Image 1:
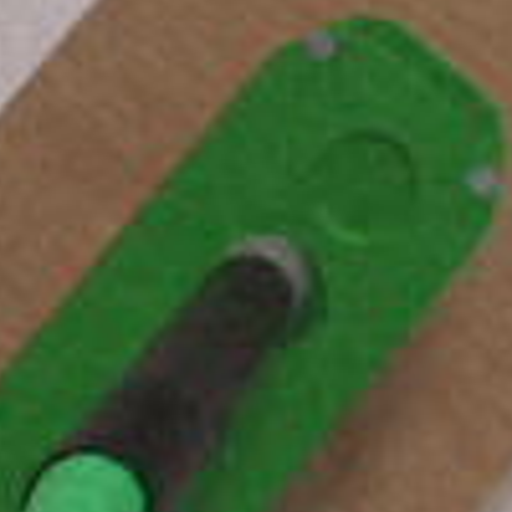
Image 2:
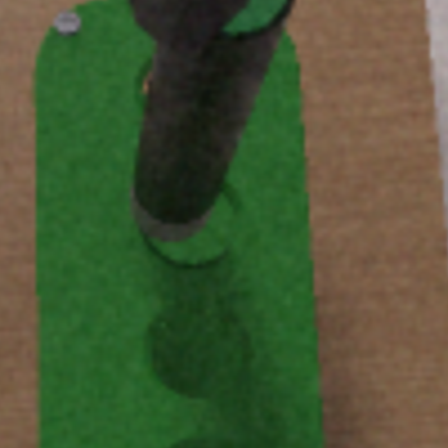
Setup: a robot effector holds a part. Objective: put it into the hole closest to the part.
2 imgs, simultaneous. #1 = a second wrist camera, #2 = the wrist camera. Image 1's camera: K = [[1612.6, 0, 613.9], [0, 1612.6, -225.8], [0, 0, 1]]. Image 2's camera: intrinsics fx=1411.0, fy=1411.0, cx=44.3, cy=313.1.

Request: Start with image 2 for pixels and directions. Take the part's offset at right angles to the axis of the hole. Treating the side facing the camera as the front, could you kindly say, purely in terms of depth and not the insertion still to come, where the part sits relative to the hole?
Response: Behind it

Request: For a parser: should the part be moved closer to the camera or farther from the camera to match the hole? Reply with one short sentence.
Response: It should be moved closer to the camera.

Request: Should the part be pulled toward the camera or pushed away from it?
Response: pulled

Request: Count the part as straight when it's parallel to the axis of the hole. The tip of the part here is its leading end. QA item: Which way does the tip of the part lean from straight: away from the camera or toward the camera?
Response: The tip leans 3.8° away from the camera.

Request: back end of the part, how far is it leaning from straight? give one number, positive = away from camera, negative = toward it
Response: -3.8°

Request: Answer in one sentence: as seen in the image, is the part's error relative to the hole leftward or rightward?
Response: Its error is leftward.

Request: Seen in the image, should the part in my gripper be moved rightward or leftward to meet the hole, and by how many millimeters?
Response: Rightward, 3.7 mm
